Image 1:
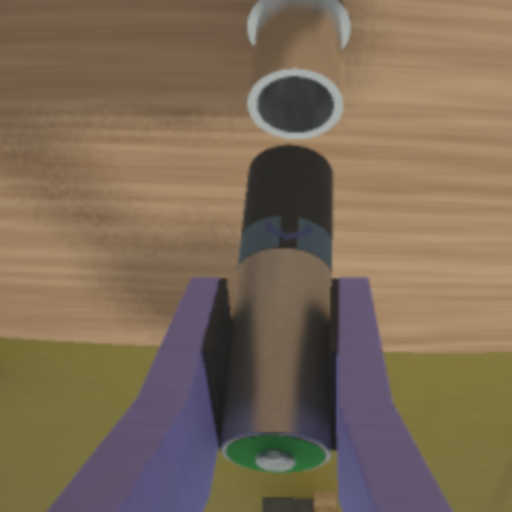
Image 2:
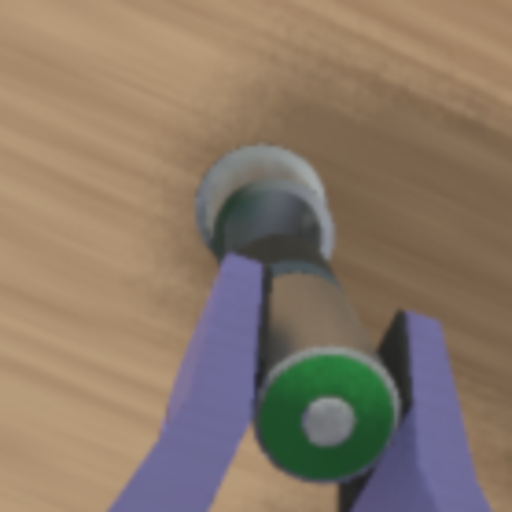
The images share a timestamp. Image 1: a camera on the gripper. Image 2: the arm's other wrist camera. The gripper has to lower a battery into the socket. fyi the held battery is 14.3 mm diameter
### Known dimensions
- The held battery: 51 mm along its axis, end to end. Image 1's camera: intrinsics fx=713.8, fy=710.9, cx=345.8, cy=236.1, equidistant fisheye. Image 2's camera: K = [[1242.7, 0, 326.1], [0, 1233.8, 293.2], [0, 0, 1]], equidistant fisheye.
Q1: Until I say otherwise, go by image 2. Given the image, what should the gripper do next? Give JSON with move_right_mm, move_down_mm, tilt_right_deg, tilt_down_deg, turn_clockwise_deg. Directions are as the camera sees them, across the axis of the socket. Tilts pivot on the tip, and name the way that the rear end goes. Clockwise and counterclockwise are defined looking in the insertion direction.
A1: {"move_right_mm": 0.9, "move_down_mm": -2.6, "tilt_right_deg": 0, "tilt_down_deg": -2, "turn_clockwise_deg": 0}

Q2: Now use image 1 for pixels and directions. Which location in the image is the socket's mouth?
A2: (295, 105)

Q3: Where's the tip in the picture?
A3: (290, 173)

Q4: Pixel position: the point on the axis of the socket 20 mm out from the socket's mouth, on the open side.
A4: (292, 183)

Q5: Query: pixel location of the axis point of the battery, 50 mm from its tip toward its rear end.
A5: (275, 455)

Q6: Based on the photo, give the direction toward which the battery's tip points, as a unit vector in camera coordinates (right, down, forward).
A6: [-0.01, -0.78, 0.63]

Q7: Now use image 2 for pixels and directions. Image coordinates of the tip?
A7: (279, 284)

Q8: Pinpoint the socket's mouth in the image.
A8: (273, 237)

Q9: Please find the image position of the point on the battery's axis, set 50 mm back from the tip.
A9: (327, 418)

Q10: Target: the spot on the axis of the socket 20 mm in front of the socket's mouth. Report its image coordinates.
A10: (285, 265)

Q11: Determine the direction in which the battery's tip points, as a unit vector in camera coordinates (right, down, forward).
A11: [-0.13, -0.26, 0.96]

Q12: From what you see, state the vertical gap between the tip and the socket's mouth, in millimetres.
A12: 20.1 mm

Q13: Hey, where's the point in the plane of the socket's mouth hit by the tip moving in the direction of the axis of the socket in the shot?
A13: (267, 254)

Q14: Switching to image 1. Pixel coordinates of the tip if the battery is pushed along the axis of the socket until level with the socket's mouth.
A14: (294, 94)

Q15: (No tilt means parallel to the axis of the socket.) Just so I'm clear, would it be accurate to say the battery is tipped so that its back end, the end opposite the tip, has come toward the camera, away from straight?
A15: Yes
